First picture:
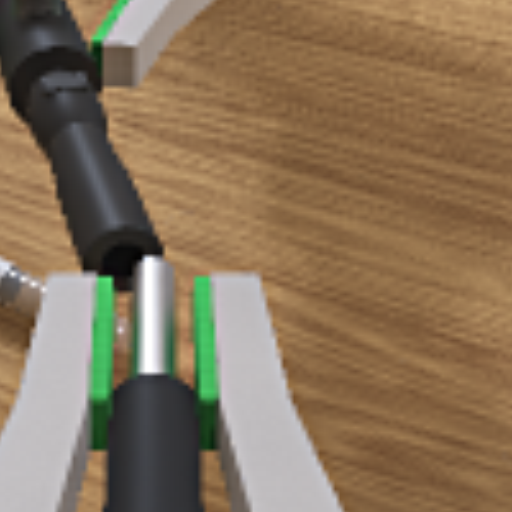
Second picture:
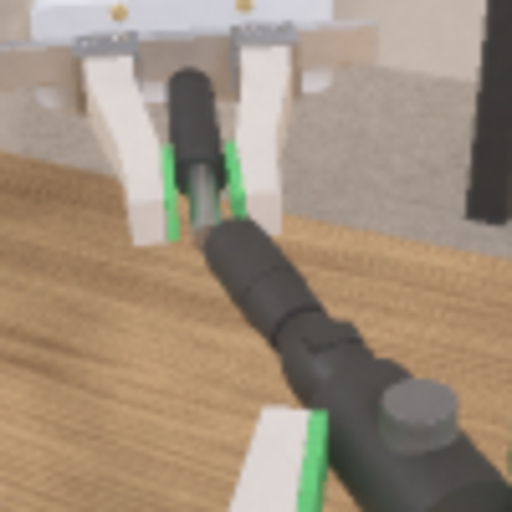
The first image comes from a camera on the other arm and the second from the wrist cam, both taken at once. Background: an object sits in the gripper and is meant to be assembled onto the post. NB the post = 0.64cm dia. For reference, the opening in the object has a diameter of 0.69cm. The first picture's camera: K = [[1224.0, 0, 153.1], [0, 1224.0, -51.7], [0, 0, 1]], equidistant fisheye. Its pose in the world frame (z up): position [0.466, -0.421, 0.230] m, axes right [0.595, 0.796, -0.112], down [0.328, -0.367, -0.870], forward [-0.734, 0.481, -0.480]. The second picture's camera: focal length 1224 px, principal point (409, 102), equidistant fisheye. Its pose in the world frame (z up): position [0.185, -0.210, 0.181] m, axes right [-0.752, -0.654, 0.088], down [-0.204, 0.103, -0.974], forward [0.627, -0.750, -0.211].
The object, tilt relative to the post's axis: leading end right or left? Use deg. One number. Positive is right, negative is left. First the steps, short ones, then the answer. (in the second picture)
Leading end at (234, 246)
50 mm back along its center line: (341, 383)
If it were straight, that would be at (263, 397)
The difference has a component of 79.8 px right
At about 6.5 px/mm, that's 79.8 / 6.5 = 12.3 mm
Its tail end leans asin(12.3 / 50) = 14° that way, so its leading end points left
=> -14

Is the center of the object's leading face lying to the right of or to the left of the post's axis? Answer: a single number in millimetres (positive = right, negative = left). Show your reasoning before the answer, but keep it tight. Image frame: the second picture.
Leading end at (234, 246), post at (209, 239)
Gap along the axis ≈ 3.4 mm
Pushed straight on, it lands at (233, 238)
Its miss has a component of 23.6 px right
Scale that way ≈ 5.23 px/mm
Offset = 23.6 / 5.23 = 4.5 mm
=> 4.5
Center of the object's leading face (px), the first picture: (123, 261)
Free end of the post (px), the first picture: (153, 274)
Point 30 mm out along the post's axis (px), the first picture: (153, 170)
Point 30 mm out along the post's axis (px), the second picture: (221, 321)
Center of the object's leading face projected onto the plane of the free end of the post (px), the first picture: (122, 275)
